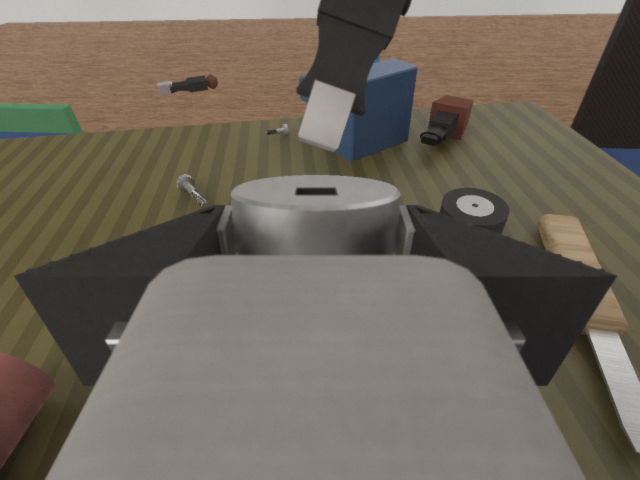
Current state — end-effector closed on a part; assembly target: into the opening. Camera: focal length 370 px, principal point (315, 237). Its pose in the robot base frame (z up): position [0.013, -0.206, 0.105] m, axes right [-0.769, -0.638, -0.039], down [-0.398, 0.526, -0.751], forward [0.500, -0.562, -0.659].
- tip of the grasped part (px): (316, 144)
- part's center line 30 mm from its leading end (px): (351, 35)
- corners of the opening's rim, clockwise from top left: (297, 187), (334, 187), (336, 195), (295, 195)
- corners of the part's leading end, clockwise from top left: (298, 136), (336, 149), (333, 152), (299, 140)
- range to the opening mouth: 11.1 cm
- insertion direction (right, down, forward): [0.00, 0.95, 0.31]
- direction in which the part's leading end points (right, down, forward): [-0.31, 0.94, 0.15]
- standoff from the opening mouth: 13.6 mm
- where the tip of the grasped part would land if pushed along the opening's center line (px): (316, 193)
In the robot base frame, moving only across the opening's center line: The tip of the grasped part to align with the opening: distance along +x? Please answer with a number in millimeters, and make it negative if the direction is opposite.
+1.8
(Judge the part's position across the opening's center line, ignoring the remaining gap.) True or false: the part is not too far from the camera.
True
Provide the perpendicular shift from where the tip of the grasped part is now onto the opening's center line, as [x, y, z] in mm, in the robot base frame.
[1.8, -1.8, -1.0]
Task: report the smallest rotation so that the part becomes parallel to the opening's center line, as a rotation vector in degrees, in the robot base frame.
[-18, 7, 7]
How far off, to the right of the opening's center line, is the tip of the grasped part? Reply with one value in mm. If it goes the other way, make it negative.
+0.2
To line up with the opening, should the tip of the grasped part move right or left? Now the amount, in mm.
left, 0.2 mm
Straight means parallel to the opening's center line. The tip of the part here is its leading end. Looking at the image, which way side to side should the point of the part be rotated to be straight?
Right
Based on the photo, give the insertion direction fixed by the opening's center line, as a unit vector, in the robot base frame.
[-0.22, 0.32, -0.92]
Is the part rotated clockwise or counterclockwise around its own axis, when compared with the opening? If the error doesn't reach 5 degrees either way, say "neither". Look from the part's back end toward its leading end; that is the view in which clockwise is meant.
neither
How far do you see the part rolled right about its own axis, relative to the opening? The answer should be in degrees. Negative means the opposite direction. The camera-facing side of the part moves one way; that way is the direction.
0
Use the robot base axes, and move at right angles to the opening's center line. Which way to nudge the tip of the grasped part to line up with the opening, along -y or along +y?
-y
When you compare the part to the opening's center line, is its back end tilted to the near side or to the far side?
far side
